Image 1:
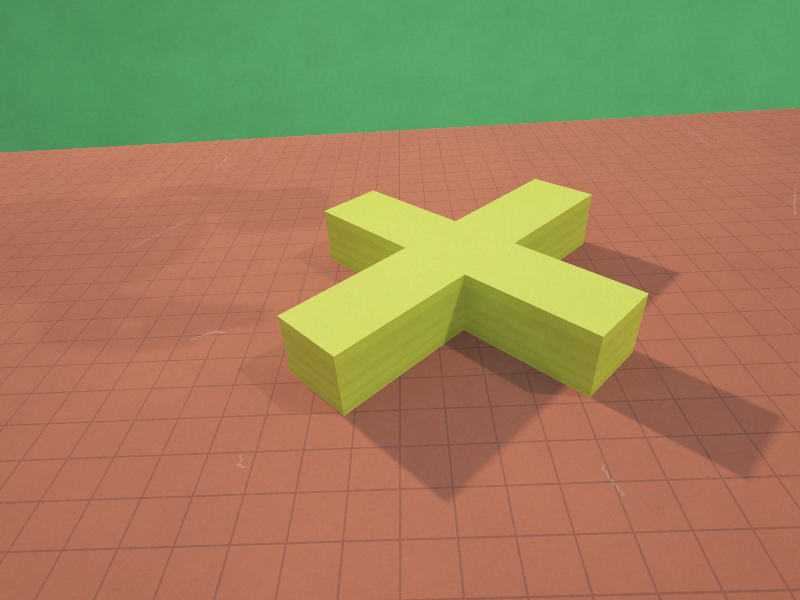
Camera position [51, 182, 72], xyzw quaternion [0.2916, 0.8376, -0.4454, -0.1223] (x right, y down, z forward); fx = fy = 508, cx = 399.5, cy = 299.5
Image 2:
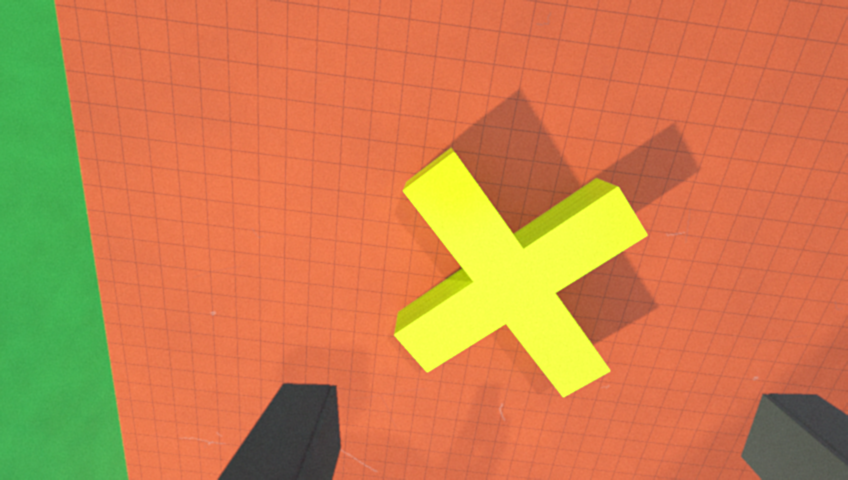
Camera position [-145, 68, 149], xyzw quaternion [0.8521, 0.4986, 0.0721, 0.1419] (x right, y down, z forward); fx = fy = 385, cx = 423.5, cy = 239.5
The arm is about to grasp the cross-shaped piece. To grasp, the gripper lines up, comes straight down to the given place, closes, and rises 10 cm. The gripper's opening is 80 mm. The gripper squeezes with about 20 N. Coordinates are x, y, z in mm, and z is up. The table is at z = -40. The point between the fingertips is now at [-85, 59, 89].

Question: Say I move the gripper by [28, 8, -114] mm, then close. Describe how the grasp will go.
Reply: It's held firmly, and lifts cleanly.

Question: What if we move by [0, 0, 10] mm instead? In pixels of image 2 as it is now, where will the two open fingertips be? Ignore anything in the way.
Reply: [326, 460] and [797, 471]

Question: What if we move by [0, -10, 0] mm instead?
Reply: [298, 435] and [699, 444]

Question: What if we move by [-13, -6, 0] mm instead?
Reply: [276, 380] and [700, 389]
